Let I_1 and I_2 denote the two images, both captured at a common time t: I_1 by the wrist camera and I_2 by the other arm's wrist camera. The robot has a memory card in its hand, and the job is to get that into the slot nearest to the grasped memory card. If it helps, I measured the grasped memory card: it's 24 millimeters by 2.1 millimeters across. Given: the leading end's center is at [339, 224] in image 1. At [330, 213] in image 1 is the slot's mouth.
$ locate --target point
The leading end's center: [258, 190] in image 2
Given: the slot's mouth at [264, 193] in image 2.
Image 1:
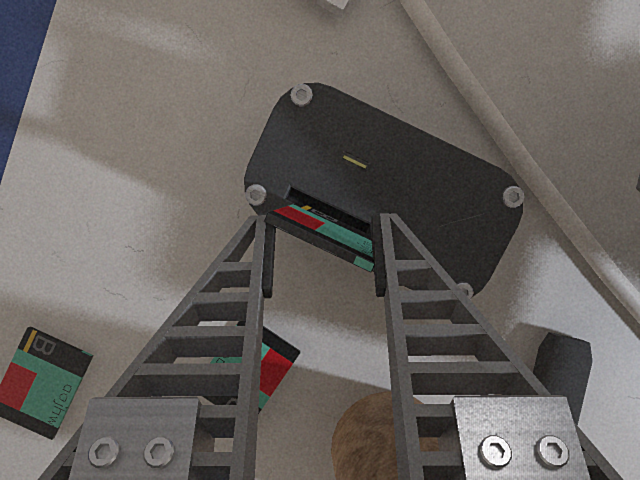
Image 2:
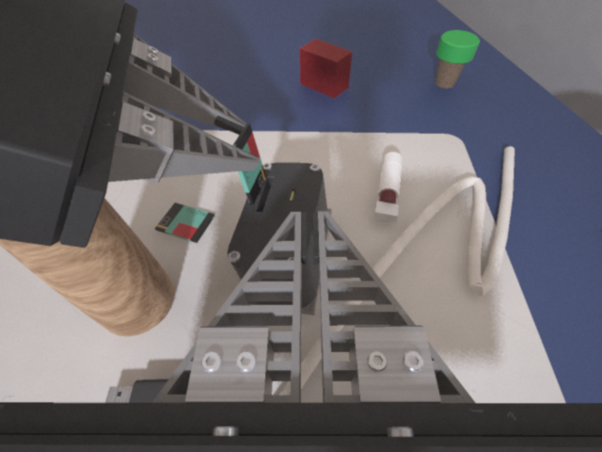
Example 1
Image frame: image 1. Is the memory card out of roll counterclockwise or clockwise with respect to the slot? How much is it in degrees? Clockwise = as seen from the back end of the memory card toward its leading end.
1 degree counterclockwise
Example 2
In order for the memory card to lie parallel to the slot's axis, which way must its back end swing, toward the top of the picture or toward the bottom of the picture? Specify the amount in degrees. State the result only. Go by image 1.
0 degrees
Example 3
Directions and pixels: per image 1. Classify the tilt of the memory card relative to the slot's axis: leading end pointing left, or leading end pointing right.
Right
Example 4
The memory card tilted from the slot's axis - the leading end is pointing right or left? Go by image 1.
Right
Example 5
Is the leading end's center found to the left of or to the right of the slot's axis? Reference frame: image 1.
Right
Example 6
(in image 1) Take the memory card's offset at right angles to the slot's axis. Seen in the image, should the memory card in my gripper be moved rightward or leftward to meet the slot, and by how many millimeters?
Leftward, 2.3 mm
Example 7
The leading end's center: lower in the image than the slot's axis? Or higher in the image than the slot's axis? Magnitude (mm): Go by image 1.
2.6 mm lower
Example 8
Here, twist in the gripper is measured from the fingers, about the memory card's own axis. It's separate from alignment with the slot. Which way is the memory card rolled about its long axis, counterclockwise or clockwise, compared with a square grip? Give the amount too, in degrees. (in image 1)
25 degrees clockwise
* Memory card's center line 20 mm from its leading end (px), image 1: [327, 234]
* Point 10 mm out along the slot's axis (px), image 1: [331, 216]
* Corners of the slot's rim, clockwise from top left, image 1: [290, 186], [375, 227], [369, 239], [284, 199]
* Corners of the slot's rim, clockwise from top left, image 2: [267, 177], [273, 177], [262, 211], [255, 211]
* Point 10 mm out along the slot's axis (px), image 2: [260, 180]
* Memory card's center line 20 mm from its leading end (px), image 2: [247, 157]
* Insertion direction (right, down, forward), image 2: [0.14, 0.62, 0.78]
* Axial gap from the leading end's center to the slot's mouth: 5.6 mm
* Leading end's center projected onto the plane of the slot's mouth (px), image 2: [261, 197]
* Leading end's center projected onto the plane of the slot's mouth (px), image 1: [338, 222]
